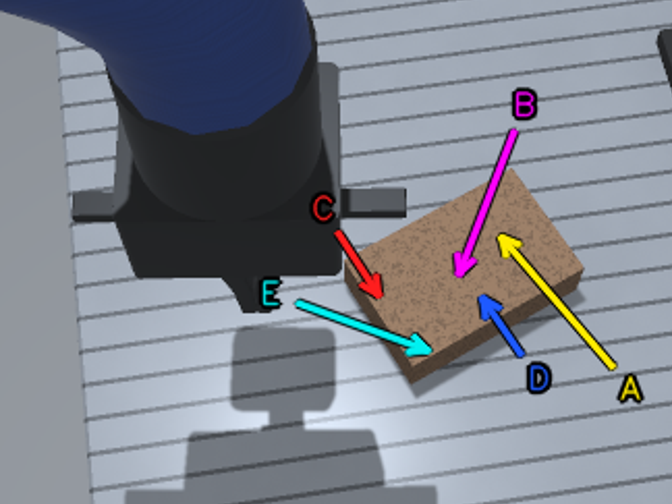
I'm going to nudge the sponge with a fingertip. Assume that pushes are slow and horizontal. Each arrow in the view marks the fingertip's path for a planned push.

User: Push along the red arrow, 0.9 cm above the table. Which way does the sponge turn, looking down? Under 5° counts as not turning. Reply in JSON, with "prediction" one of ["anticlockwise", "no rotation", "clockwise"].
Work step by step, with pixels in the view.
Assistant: The push goes from (338, 233) to (378, 294).
In the view, it goes mostly down.
The center of mass is at (462, 274). Projected to the push's height, it's at (461, 278).
The push's line passes left of the center of mass.
Pushing down, left of the center of mass, turns it counterclockwise.
Answer: {"prediction": "anticlockwise"}
